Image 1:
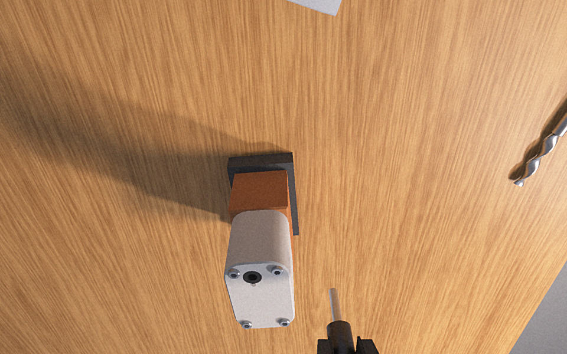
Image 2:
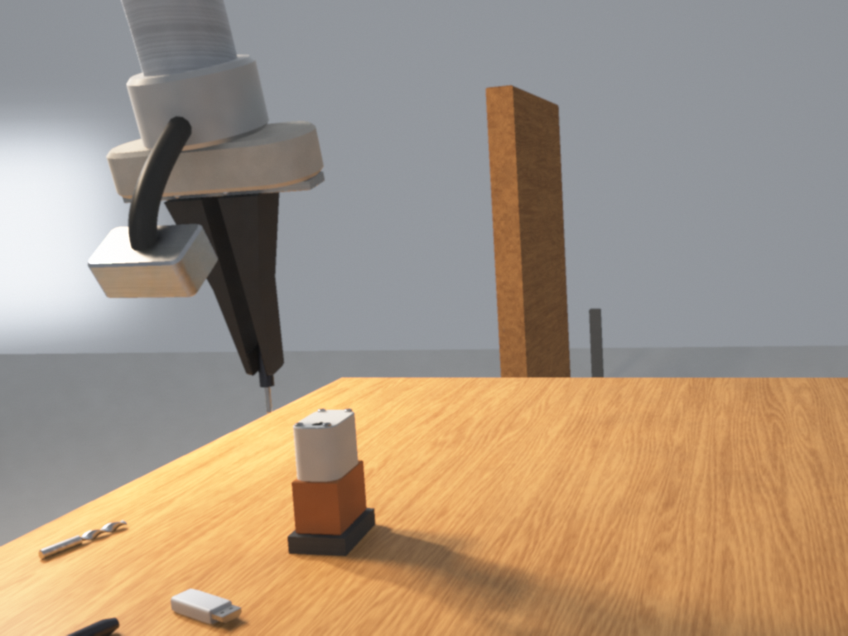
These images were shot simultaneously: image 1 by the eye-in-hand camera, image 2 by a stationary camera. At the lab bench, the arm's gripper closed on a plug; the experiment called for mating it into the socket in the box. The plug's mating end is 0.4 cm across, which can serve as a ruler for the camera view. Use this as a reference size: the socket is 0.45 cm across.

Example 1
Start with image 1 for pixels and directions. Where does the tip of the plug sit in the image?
(332, 289)

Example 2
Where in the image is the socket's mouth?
(252, 277)

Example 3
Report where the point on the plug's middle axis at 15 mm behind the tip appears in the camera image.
(337, 320)

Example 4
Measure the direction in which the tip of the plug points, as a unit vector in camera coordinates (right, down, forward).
[-0.01, -0.58, 0.82]

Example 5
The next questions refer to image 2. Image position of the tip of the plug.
(269, 412)

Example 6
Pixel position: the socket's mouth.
(318, 424)

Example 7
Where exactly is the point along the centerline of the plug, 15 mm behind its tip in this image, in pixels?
(267, 390)

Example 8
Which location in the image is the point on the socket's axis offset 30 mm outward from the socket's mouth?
(314, 378)

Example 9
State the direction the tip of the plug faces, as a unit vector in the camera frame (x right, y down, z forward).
[0.06, 0.99, 0.12]

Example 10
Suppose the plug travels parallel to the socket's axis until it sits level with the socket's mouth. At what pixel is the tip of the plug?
(270, 422)

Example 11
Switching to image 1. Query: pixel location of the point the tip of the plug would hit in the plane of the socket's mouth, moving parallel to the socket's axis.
(331, 277)

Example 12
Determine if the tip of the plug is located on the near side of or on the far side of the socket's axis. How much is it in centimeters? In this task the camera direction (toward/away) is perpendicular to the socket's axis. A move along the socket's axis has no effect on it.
far side, 0.19 cm

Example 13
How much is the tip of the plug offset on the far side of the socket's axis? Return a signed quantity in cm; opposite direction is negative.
0.19
